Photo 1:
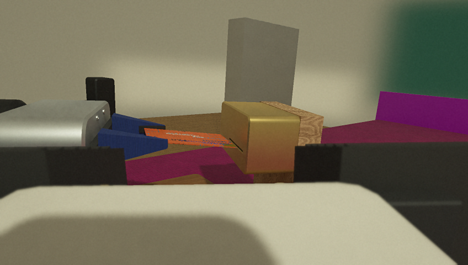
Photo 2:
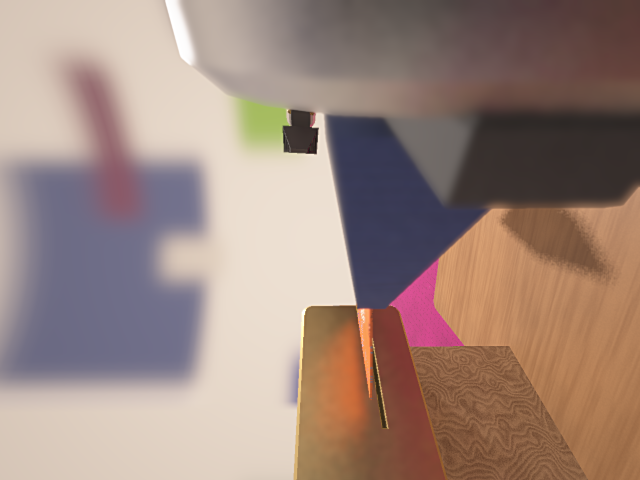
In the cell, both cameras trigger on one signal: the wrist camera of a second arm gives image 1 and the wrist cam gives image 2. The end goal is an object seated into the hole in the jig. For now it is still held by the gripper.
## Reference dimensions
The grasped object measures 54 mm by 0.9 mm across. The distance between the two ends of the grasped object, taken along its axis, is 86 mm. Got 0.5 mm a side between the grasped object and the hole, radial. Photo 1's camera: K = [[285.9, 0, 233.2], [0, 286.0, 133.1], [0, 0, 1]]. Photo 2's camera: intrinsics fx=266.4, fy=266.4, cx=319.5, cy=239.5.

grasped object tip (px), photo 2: (362, 345)
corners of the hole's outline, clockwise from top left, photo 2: (365, 321), (368, 321), (386, 426), (382, 426)

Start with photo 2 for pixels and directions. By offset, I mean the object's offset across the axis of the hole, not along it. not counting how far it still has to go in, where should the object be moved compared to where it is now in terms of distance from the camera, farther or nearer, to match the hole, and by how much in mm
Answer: nearer, 3.3 mm
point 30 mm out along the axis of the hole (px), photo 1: (209, 145)
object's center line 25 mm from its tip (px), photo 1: (206, 138)
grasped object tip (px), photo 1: (228, 140)
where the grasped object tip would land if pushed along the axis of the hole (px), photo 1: (237, 140)
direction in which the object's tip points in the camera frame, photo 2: [0.11, 0.83, 0.55]
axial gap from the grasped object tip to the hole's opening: 10.4 mm
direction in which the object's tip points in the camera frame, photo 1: [0.92, 0.08, 0.38]

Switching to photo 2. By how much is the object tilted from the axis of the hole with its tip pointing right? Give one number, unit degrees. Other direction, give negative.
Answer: 7.6

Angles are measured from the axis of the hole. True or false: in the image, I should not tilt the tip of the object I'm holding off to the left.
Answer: False

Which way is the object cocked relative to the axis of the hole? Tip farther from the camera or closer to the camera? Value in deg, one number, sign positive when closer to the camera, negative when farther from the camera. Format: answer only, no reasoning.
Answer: 3.0

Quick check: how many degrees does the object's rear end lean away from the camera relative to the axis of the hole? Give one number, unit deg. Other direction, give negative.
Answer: 3.0
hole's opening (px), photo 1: (235, 144)
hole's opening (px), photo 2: (374, 365)

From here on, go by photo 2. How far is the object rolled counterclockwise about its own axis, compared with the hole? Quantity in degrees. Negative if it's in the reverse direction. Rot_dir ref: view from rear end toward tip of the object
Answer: 0.0
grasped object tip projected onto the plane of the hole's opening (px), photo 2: (360, 355)
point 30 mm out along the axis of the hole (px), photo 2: (383, 334)

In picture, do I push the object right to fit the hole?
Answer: Yes

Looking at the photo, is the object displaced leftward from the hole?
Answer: Yes
